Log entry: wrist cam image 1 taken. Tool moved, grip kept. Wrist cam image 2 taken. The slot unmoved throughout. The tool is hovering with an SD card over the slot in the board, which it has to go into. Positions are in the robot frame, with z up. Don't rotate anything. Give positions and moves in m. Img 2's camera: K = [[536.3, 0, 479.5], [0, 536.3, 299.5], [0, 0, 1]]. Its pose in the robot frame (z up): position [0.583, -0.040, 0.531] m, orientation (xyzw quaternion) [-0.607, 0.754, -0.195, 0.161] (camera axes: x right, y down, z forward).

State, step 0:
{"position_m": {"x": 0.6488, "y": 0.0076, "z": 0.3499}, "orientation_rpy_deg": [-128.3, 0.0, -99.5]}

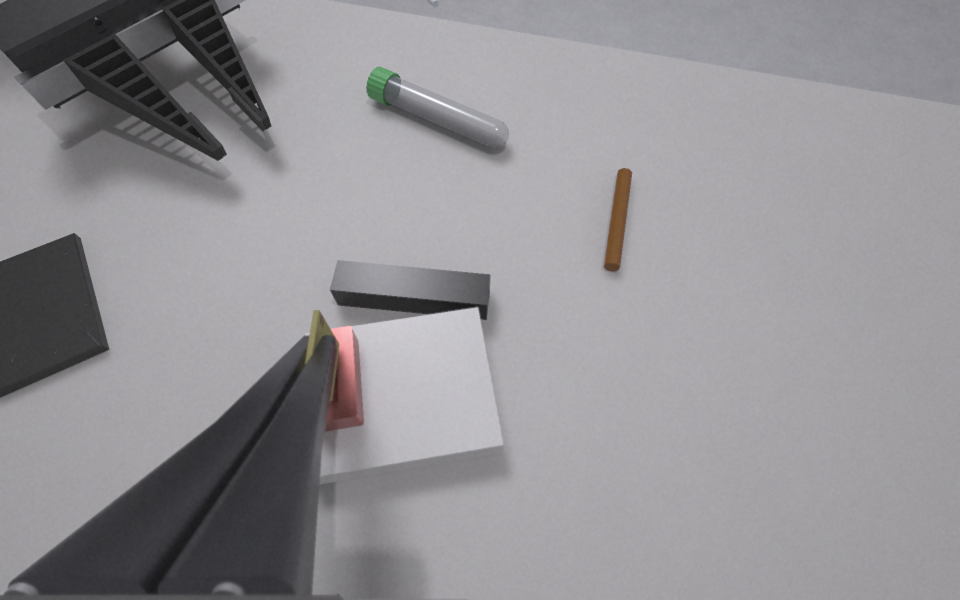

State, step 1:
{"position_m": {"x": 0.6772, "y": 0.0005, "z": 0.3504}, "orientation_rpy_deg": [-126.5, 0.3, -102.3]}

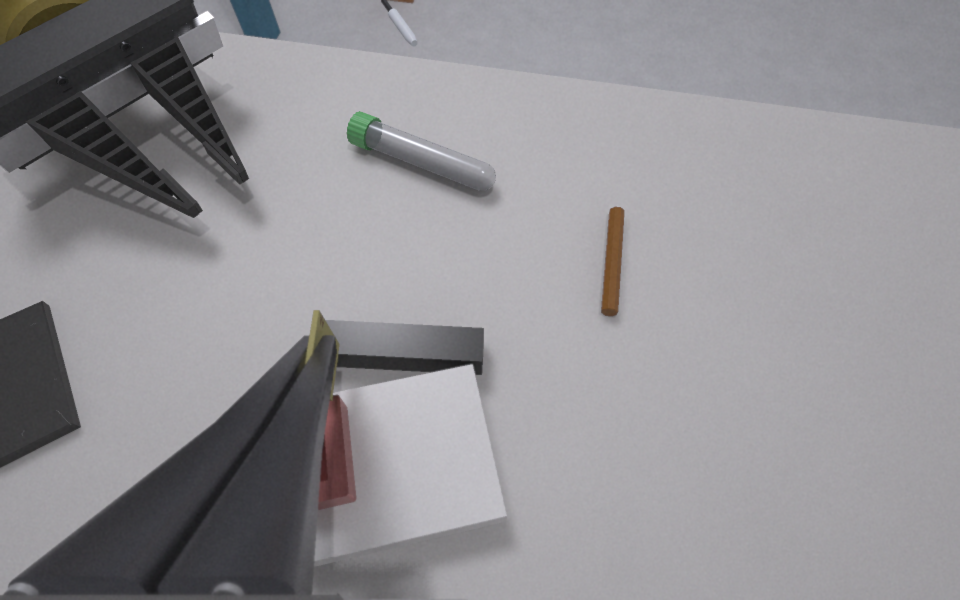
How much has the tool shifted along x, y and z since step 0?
{"x": 0.0284, "y": -0.0071, "z": 0.0005}
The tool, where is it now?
{"x": 0.6772, "y": 0.0005, "z": 0.3504}
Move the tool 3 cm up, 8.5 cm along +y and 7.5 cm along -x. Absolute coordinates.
{"x": 0.6022, "y": 0.0855, "z": 0.3804}
